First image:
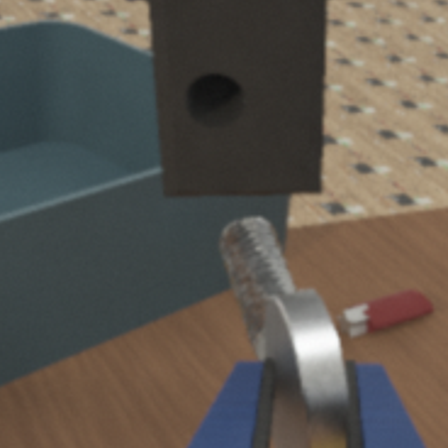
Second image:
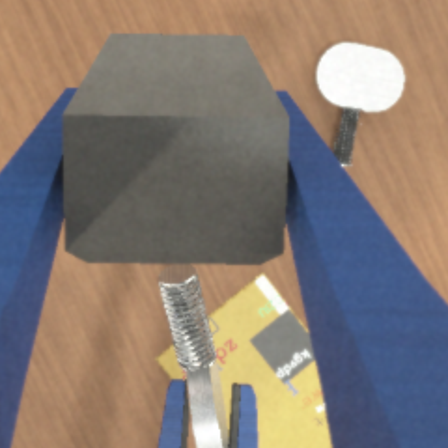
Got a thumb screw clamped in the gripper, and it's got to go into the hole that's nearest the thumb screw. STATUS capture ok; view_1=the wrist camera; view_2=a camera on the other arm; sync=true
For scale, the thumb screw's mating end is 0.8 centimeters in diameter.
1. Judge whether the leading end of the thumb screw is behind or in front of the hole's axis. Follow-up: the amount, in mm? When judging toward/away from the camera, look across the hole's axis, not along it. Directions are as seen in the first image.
behind, 6 mm

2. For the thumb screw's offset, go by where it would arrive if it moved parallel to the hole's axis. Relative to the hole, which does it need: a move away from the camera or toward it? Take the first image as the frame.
toward

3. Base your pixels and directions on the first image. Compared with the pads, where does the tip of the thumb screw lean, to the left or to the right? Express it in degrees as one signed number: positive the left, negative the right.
16.2

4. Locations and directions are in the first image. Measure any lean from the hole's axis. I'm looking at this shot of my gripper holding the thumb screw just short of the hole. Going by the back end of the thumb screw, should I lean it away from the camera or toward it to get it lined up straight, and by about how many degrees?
Toward the camera, 7.0°

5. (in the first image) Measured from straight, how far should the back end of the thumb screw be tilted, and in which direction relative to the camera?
7.0°, toward the camera

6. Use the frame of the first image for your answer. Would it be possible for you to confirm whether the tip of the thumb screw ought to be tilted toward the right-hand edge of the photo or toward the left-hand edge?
It ought to be tilted toward the right-hand edge.
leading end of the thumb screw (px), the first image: (246, 237)
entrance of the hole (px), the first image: (215, 101)
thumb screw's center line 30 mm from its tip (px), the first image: (303, 404)
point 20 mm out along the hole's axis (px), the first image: (213, 174)
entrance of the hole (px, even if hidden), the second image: (154, 153)
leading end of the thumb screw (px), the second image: (177, 273)
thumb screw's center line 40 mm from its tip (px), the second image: (216, 440)
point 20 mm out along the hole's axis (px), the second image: (153, 259)
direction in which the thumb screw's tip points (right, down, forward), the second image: [-0.20, -0.92, -0.34]
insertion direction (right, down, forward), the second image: [0.02, -0.98, -0.22]
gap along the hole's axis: 25 mm
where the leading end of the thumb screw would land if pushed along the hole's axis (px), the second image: (178, 144)
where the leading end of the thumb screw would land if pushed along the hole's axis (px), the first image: (245, 139)

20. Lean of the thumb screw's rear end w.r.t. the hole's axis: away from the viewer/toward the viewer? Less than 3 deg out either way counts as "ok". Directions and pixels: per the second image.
away

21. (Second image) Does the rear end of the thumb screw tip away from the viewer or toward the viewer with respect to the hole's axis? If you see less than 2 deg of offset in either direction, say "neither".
away

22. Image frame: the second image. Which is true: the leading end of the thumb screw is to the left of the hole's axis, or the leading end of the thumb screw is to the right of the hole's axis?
right

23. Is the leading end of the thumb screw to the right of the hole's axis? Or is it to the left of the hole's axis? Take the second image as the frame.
right
